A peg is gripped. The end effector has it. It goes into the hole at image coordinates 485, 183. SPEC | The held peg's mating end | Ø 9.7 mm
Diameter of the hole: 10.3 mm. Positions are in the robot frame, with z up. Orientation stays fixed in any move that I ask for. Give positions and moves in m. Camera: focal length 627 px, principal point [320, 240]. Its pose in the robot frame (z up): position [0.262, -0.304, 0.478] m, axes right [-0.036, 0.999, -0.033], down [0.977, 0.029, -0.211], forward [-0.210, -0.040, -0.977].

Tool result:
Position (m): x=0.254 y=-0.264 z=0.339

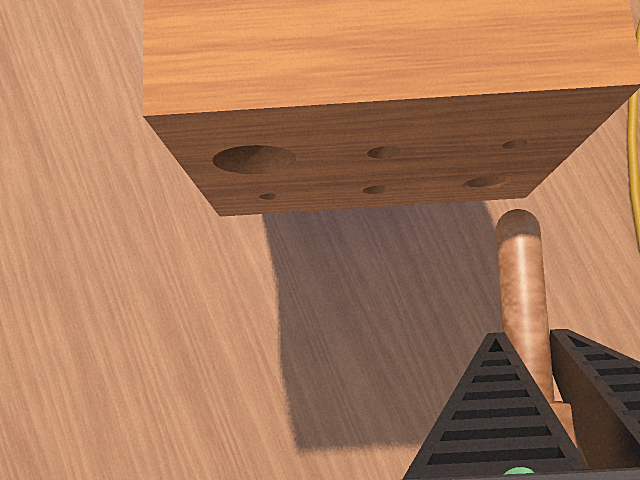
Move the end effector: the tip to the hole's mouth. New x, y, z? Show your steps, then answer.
Now at x=0.254 y=-0.264 z=0.339
Move by x=-0.009 y=-0.005 z=-0.010
x: 0.254 - 0.009 = 0.245
y: -0.264 - 0.005 = -0.269
z: 0.339 - 0.010 = 0.329
So: x=0.245 y=-0.269 z=0.329

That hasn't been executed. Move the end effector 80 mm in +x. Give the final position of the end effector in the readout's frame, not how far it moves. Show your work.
Now at x=0.254 y=-0.264 z=0.339
Move by x=0.080 y=0.000 z=0.000
x: 0.254 + 0.080 = 0.334
y: -0.264 + 0.000 = -0.264
z: 0.339 + 0.000 = 0.339
So: x=0.334 y=-0.264 z=0.339
